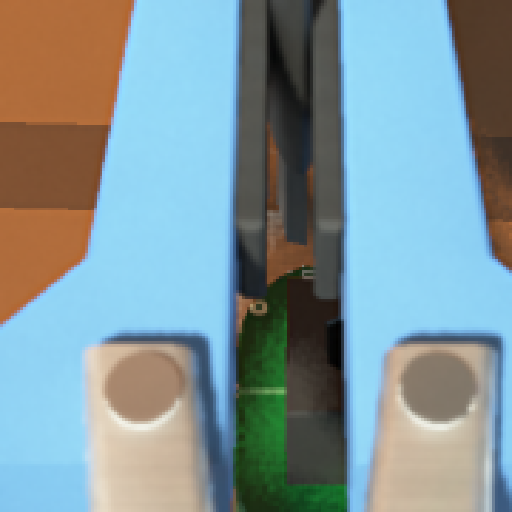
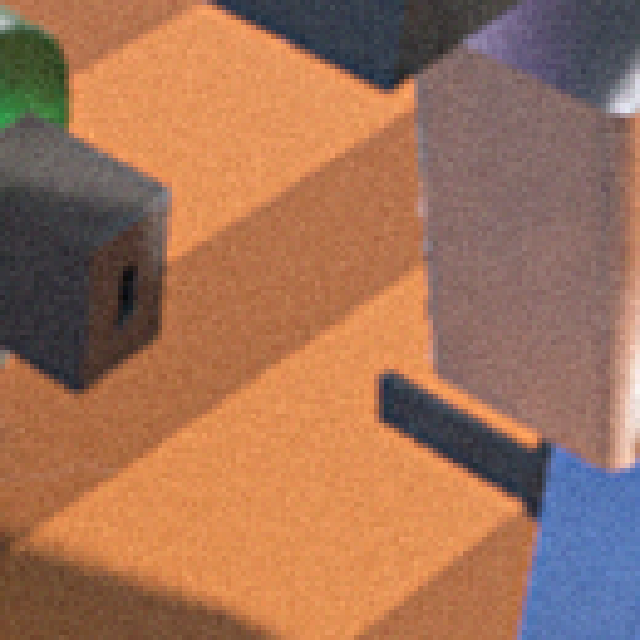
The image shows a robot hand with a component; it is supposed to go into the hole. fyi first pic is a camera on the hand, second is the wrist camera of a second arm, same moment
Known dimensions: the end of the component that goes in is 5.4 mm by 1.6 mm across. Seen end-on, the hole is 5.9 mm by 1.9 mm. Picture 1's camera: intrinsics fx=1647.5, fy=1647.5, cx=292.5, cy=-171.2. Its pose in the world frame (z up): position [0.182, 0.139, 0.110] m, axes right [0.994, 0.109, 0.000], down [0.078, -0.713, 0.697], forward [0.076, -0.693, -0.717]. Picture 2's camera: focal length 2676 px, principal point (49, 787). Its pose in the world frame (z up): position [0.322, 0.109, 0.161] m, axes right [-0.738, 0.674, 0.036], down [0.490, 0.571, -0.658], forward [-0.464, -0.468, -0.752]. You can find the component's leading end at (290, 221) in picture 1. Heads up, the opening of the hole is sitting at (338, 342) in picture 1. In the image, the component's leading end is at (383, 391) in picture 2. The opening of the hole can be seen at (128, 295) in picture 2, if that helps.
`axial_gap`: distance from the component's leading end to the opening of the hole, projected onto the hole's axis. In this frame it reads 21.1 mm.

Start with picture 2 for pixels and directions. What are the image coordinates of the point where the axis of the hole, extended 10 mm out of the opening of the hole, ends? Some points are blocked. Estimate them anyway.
(229, 353)
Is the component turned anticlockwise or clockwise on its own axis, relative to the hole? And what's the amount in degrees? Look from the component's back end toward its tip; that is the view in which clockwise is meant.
Anticlockwise, 12 degrees
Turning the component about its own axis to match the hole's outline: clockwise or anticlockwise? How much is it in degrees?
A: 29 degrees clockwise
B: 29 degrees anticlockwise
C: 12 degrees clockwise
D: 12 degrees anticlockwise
C
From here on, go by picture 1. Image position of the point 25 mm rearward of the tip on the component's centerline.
(290, 41)
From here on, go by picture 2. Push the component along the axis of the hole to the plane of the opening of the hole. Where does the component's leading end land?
(166, 268)
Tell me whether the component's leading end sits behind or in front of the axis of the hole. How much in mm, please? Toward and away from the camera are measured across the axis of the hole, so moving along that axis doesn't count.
Behind, 3.2 mm
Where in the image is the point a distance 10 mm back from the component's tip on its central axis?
(492, 453)
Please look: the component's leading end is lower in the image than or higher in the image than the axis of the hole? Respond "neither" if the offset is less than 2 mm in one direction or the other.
Higher
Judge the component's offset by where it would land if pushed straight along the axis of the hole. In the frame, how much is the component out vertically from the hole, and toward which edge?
3.2 mm, toward the top edge
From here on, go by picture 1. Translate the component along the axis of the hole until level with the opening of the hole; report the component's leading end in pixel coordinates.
(291, 343)
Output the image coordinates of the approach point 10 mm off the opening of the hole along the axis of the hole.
(341, 288)
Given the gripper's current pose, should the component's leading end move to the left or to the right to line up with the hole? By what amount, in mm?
Right, 4.6 mm
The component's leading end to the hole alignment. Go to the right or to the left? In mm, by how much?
Right, 4.6 mm
